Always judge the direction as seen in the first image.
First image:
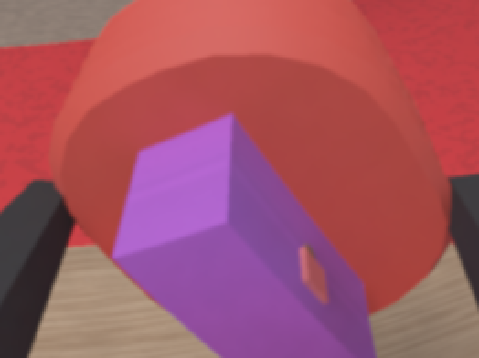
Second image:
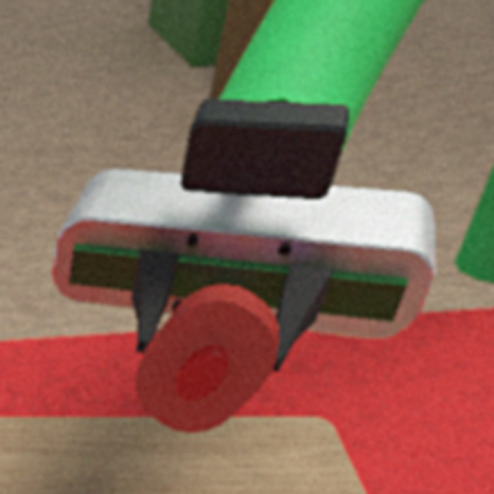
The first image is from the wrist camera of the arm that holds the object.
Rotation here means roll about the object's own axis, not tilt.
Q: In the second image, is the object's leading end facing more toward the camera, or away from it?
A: toward
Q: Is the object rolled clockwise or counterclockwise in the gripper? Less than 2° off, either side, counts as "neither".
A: counterclockwise
